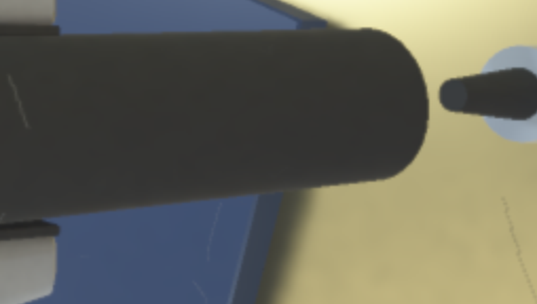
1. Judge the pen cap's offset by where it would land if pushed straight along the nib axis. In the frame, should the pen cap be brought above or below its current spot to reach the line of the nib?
Above
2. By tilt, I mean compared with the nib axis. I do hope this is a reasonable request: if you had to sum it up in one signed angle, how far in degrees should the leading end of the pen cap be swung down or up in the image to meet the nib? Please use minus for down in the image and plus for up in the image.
-1.8°
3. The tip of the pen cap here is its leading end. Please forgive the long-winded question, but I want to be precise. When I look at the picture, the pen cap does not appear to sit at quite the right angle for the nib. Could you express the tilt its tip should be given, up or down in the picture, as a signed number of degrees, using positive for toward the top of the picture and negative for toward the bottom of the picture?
-1.8°
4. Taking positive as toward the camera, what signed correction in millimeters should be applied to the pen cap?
+1.8 mm
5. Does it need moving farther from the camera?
No.
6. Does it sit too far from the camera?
Yes.
